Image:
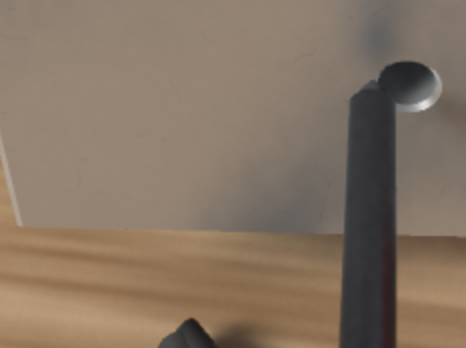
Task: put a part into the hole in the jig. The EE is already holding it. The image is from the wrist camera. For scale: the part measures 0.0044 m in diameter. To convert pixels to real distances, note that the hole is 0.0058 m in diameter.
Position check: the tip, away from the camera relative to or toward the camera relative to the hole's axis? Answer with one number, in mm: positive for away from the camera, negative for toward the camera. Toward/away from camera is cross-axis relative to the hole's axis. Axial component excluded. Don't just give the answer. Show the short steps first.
Tip at (372, 83), hole at (407, 87)
Gap along the axis ≈ 1.7 mm
Pushed straight in, it lands at (373, 70)
Its miss has a component of 16.2 px toward the camera
Scale that way ≈ 7.71 px/mm
Offset = 16.2 / 7.71 = 2.1 mm
So: -2.1

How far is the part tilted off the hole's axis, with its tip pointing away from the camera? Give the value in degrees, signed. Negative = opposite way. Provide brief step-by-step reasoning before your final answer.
Tip at (372, 83)
20 mm back along its center line: (369, 275)
If it were straight, that would be at (369, 266)
The difference has a component of 9.7 px away from the camera
At about 8.28 px/mm, that's 9.7 / 8.28 = 1.2 mm
Its tail end leans asin(1.2 / 20) = 3° that way, so its tip points toward the camera
So: -3
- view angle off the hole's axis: 44°
